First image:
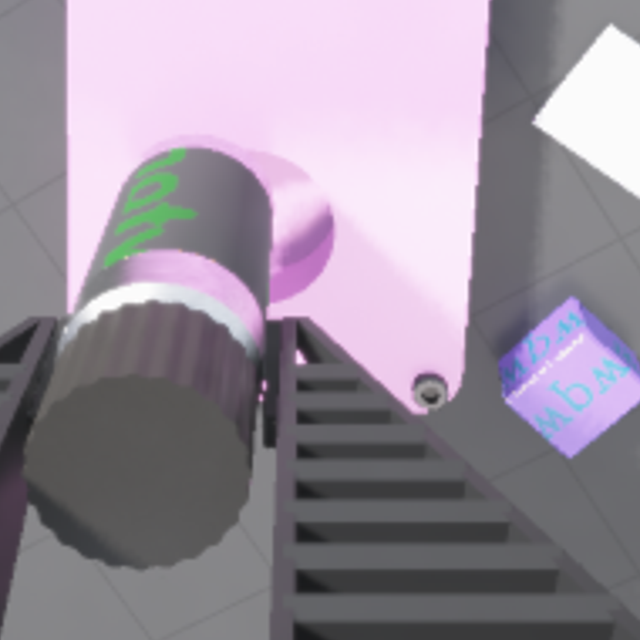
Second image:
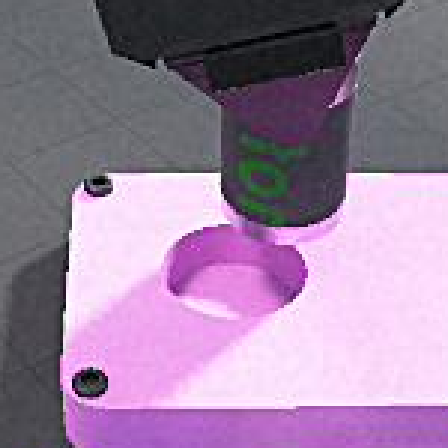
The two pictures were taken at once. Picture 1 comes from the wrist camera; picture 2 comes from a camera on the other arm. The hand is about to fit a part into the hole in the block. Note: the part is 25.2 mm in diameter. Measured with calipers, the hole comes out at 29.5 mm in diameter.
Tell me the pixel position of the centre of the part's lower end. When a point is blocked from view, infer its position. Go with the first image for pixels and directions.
(198,199)

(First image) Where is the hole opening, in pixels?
(251,228)

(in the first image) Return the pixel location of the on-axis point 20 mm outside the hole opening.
(233,297)

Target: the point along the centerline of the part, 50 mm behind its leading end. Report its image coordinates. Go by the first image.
(144,440)

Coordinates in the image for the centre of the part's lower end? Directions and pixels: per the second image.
(282,209)

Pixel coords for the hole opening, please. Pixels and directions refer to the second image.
(234,268)

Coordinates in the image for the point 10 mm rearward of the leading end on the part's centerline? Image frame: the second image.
(284,171)

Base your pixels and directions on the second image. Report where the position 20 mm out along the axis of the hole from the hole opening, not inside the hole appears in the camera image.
(238,188)

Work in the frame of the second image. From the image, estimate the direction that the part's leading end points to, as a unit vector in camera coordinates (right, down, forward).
[0.04, 0.69, 0.72]

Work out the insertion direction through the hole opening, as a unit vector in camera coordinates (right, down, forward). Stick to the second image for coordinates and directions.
[0.01, 0.75, 0.66]

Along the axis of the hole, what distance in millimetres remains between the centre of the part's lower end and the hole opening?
9.1 mm

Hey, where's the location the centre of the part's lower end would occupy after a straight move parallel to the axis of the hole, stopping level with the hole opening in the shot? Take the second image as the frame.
(279,243)

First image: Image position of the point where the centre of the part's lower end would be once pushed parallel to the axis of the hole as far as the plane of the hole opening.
(208,173)

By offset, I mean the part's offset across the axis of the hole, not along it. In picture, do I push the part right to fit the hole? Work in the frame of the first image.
Yes

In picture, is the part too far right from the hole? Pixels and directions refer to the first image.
No

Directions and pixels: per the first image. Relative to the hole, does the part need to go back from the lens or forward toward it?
Back from the lens, 7.3 mm.

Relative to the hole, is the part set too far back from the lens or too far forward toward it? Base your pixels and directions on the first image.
Too far forward toward the lens, 7.3 mm.

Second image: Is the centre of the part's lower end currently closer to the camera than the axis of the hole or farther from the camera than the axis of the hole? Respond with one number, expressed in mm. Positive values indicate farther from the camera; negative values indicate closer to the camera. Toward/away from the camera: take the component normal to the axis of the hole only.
9.0

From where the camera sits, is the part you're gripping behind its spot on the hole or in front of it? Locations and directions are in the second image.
Behind
